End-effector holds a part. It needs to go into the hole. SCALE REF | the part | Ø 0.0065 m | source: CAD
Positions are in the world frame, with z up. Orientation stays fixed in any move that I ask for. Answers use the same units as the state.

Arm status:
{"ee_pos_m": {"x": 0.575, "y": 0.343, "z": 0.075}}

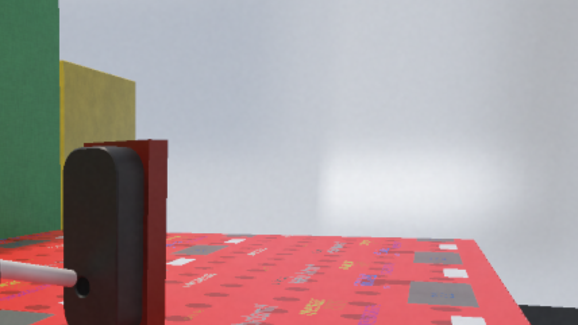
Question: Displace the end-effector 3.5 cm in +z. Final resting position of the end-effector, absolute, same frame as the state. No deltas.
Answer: {"x": 0.575, "y": 0.343, "z": 0.110}
